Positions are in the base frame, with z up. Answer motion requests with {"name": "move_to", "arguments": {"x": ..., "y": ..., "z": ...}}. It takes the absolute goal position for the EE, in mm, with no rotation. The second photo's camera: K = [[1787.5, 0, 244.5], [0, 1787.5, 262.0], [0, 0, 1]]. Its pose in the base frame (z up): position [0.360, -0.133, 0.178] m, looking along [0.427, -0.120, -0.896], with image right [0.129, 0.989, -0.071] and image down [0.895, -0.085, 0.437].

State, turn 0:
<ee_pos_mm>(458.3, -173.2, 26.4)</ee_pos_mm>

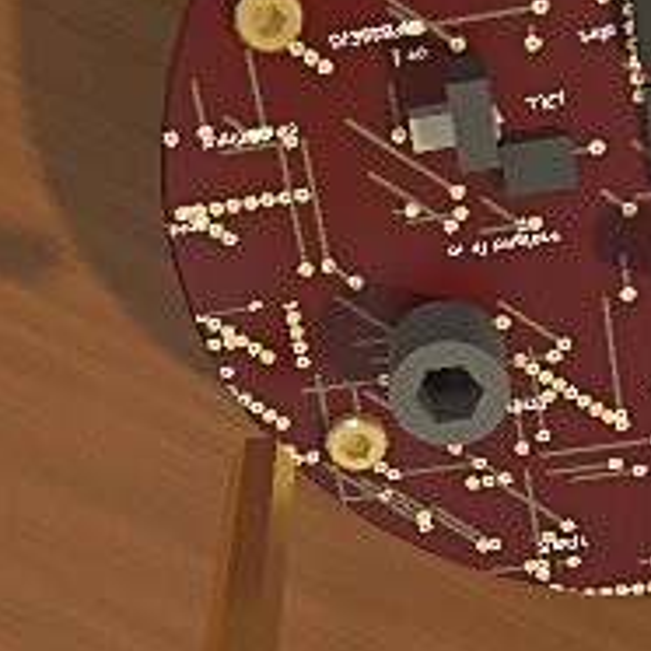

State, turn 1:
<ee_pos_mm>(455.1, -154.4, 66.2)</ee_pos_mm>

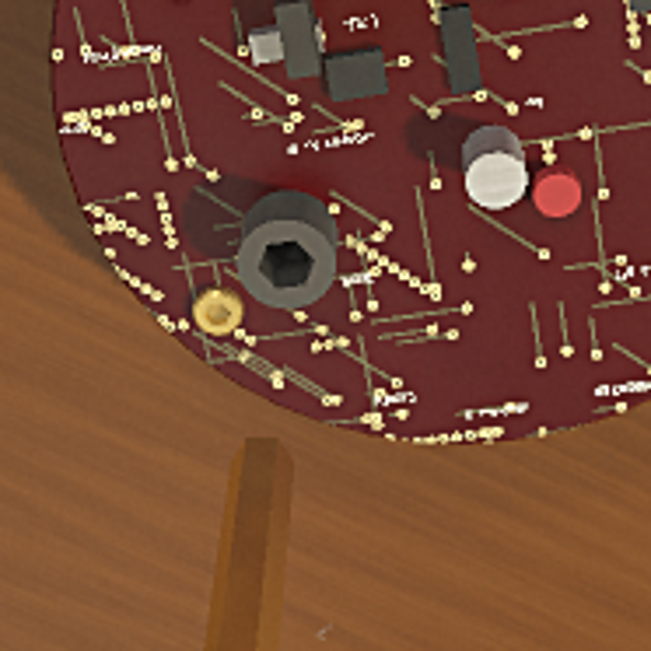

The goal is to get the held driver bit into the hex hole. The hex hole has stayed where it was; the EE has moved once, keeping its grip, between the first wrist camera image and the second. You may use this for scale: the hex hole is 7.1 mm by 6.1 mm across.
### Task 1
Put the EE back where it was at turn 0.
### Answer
{"name": "move_to", "arguments": {"x": 458.3, "y": -173.2, "z": 26.4}}
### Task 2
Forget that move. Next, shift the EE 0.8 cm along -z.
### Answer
{"name": "move_to", "arguments": {"x": 455.1, "y": -154.4, "z": 58.2}}
